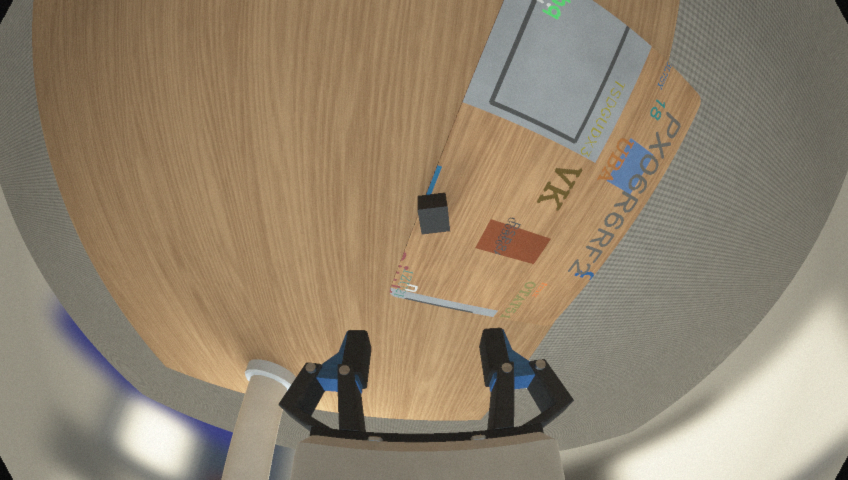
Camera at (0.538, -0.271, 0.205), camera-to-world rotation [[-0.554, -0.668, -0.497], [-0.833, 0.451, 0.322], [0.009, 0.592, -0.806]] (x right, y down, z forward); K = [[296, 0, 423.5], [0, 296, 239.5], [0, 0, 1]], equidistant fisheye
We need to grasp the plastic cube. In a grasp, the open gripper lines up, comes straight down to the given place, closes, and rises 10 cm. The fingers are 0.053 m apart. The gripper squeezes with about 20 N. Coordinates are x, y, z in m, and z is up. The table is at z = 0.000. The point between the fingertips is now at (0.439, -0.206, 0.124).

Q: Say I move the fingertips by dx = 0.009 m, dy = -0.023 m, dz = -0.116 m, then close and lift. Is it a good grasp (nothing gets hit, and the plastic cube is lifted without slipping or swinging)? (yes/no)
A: no

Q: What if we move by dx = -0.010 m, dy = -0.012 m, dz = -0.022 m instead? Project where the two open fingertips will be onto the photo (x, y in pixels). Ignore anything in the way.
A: (404, 306) and (503, 304)

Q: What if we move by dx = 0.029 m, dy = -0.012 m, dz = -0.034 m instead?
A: (359, 245) and (467, 244)

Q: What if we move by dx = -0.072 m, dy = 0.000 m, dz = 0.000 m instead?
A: (446, 391) and (526, 384)

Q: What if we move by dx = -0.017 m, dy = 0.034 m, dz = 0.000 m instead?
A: (344, 370) and (437, 372)

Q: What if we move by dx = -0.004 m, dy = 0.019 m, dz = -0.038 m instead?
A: (357, 300) and (445, 300)

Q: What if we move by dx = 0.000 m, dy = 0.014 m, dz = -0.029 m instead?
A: (357, 305) and (451, 304)

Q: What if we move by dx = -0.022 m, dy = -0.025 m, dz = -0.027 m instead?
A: (435, 304) and (528, 300)
